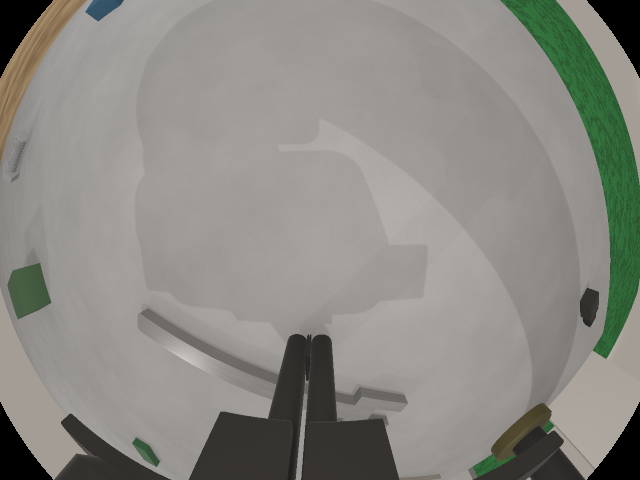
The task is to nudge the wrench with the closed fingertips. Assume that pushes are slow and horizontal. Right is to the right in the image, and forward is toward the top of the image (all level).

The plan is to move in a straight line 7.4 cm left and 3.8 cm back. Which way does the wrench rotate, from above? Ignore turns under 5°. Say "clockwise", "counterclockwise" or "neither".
counterclockwise
